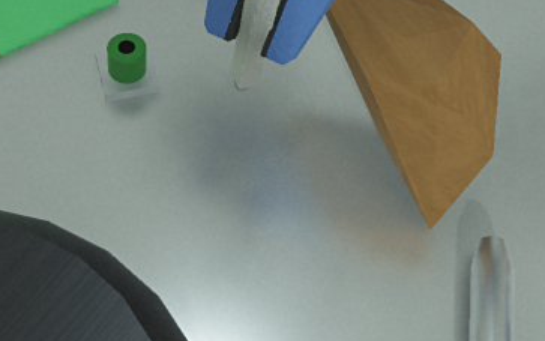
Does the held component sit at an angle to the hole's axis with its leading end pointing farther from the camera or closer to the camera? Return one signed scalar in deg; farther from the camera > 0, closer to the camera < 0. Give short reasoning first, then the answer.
If it were straight, the held component would be seen about 37° from end-on
It's seen about 36° from end-on
Its tail end leans 37 - 36 = 1° closer to the camera, so its leading end points farther from the camera
=> 1

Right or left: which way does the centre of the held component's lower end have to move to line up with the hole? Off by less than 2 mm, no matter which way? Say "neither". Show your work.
Leading end at (241, 87), hole at (126, 47)
Gap along the axis ≈ 2.6 mm
Pushed straight in, it lands at (240, 93)
Its miss has a component of 115.8 px right
Scale that way ≈ 3.99 px/mm
Offset = 115.8 / 3.99 = 29.0 mm
=> left

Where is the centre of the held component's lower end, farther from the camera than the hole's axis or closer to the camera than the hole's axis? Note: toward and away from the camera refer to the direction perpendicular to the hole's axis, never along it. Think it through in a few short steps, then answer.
Leading end at (241, 87), hole at (126, 47)
Gap along the axis ≈ 2.6 mm
Pushed straight in, it lands at (240, 93)
Its miss has a component of 42.7 px closer to the camera
Scale that way ≈ 3.17 px/mm
Offset = 42.7 / 3.17 = 13.5 mm
=> closer

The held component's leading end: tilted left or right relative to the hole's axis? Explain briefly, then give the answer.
Leading end at (241, 87)
30 mm back along its center line: (259, 9)
If it were straight, that would be at (251, 5)
The difference has a component of 7.7 px right
At about 4.61 px/mm, that's 7.7 / 4.61 = 1.7 mm
Its tail end leans asin(1.7 / 30) = 3° that way, so its leading end points left
=> left

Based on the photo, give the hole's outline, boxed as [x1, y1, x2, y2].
[117, 40, 135, 54]

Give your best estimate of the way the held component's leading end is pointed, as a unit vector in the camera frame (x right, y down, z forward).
[-0.01, 0.50, 0.87]

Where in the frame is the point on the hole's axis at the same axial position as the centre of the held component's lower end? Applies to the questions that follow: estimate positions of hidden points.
(126, 40)

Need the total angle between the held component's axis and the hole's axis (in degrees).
4
